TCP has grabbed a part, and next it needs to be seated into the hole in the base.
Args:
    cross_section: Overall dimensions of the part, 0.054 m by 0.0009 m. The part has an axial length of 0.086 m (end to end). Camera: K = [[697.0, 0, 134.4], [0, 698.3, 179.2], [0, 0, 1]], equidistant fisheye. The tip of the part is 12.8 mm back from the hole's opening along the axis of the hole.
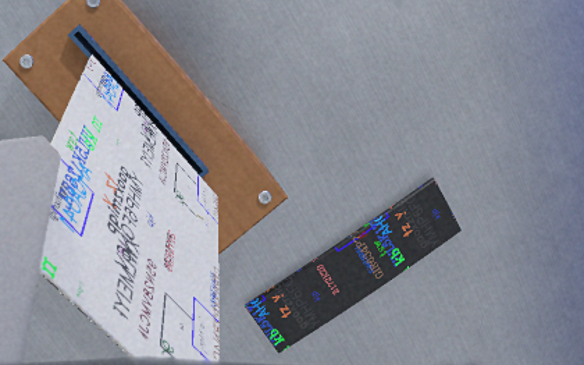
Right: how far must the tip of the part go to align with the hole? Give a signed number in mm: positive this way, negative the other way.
-4.7
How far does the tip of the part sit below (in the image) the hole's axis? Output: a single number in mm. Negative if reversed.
5.1
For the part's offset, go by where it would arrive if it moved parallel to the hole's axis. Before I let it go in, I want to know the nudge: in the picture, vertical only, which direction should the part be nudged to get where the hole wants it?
Up
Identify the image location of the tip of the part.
(156, 129)
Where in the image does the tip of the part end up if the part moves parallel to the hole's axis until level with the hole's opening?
(155, 121)
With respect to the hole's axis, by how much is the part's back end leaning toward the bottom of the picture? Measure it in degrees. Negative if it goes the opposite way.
15
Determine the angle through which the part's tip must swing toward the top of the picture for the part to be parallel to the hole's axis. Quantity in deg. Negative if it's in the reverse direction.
-15
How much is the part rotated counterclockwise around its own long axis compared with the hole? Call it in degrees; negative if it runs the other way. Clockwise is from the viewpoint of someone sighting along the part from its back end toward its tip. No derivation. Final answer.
-2
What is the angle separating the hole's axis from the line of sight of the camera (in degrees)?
8°
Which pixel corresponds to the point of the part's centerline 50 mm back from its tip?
(140, 230)
